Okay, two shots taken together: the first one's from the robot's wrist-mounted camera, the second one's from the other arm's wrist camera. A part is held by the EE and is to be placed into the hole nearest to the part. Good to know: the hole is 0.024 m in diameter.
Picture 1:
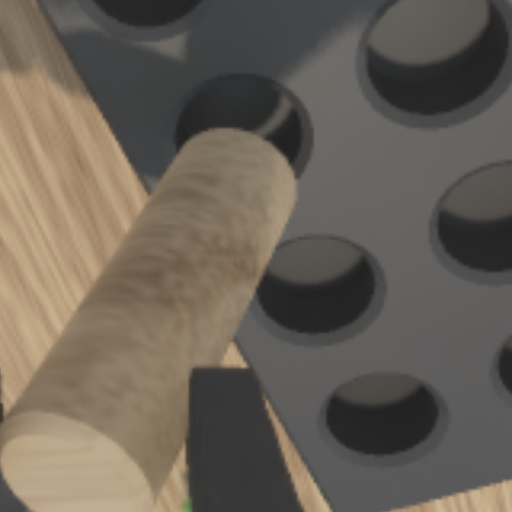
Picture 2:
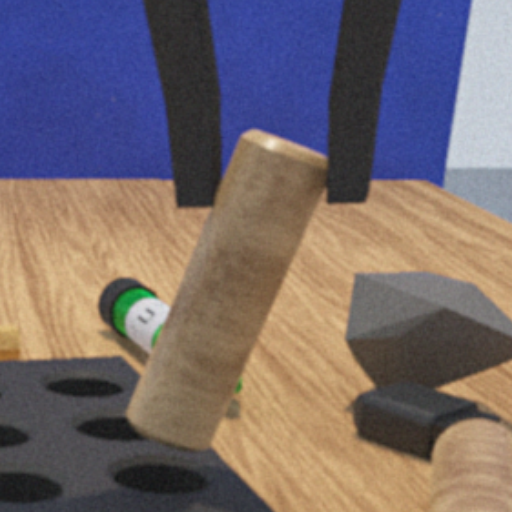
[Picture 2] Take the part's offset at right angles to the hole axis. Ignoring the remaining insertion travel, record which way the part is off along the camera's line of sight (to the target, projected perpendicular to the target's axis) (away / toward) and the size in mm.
Away, 2.4 mm
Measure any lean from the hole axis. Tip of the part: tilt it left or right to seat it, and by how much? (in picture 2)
Right by 18°
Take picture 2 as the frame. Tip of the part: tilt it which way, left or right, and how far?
18° to the right
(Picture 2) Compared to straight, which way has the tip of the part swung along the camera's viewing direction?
Toward the camera
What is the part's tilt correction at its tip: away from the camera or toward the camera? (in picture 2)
The tip needs 4° away from the camera.
